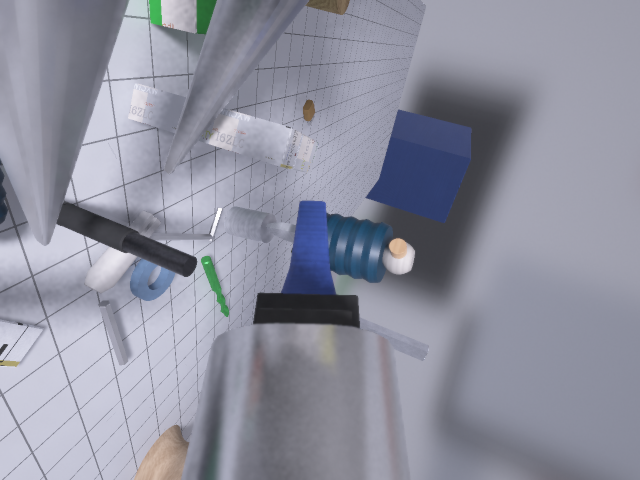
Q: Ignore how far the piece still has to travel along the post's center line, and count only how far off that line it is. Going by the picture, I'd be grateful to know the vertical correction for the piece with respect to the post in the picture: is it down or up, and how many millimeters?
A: Down, 25 mm

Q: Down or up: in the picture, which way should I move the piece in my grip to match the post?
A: down

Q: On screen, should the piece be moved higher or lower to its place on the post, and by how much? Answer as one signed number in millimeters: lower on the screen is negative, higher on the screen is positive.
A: -25 mm

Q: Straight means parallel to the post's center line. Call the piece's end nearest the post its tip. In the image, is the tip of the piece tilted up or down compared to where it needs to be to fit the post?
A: down

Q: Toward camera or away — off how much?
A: 15 mm away from the camera.

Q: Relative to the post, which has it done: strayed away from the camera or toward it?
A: away

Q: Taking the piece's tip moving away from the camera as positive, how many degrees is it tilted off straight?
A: 9°

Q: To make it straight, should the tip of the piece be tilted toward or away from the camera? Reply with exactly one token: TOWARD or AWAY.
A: TOWARD

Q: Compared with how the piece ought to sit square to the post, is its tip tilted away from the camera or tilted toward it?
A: Away from the camera
